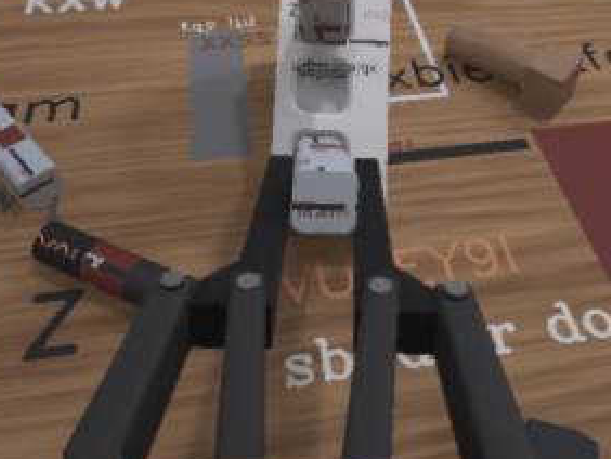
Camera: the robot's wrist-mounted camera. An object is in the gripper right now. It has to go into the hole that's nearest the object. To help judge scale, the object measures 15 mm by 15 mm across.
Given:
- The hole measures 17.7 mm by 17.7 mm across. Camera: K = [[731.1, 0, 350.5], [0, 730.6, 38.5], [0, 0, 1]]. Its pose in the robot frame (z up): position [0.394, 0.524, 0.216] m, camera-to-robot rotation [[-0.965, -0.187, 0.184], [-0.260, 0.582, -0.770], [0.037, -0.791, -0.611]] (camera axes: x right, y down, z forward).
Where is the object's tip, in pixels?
x=317, y=160
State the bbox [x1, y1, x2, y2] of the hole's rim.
[290, 133, 345, 188]
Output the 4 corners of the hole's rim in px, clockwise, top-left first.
x=293, y=133, x=345, y=135, x=343, y=188, x=290, y=187
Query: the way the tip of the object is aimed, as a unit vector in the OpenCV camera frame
[-0.07, 0.03, 1.00]
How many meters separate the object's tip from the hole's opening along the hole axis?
Hard to tell from nearly end-on: probably 0.000 to 0.016 m. A look from the side would help.
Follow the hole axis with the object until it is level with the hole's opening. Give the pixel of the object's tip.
x=318, y=161
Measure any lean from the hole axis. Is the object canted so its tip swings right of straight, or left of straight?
Left
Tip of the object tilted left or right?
Left
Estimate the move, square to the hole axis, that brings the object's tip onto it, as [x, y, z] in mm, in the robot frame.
[0.0, -0.2, 0.1]
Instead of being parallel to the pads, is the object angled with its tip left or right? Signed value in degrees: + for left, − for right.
+3
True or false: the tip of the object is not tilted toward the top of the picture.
False
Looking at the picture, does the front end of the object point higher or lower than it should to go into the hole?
higher
